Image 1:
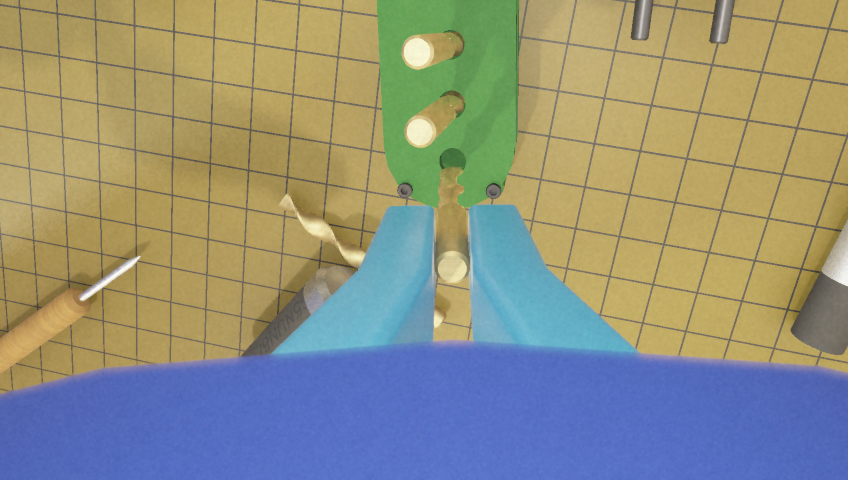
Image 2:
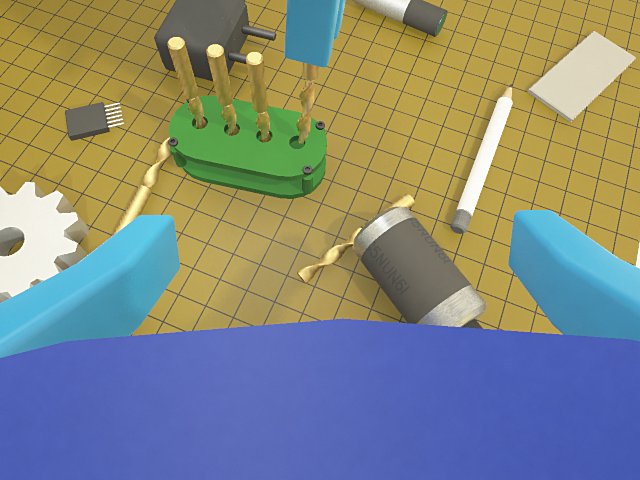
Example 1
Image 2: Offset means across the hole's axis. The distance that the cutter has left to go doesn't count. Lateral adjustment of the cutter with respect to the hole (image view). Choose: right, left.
Left
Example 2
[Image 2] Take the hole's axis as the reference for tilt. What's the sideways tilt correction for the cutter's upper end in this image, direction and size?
Left, 5.7°
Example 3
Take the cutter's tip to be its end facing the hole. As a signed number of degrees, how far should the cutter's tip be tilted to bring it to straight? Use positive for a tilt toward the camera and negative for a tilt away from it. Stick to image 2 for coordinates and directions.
-6.4°
